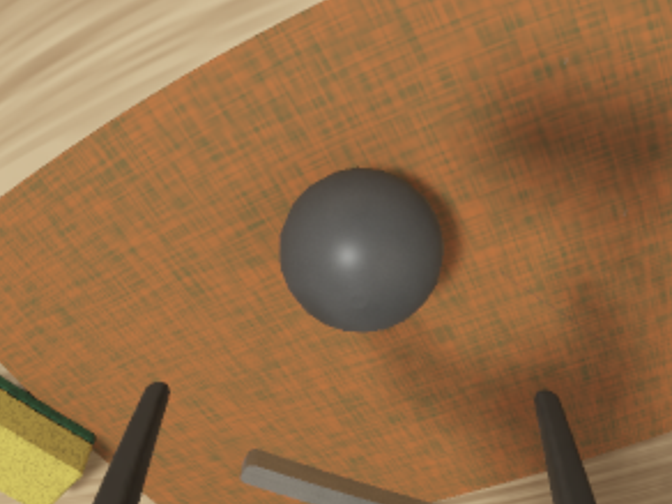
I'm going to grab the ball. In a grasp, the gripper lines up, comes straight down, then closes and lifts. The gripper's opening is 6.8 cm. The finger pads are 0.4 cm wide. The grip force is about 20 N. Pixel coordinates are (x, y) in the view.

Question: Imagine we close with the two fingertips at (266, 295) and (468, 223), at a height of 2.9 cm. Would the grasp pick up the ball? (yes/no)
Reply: yes
